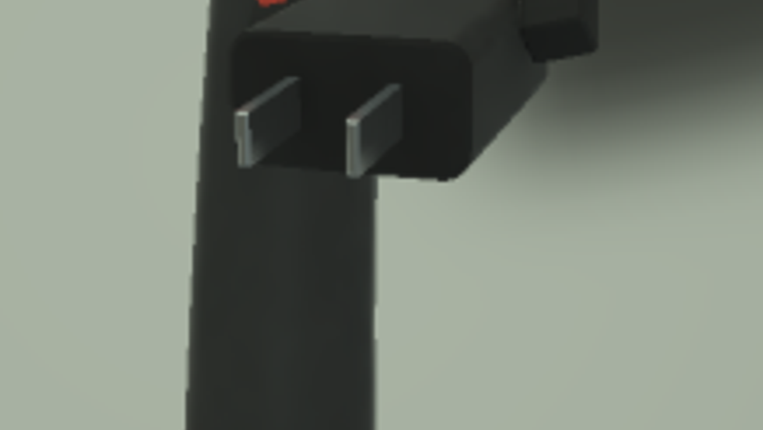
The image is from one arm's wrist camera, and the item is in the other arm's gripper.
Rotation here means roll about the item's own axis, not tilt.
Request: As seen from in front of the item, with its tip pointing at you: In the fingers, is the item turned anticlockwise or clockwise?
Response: Clockwise

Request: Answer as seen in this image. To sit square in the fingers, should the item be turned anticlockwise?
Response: Yes
